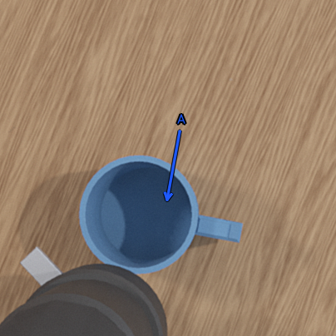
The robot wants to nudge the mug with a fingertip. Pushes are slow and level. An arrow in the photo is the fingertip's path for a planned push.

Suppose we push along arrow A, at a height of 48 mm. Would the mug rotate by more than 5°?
Yes
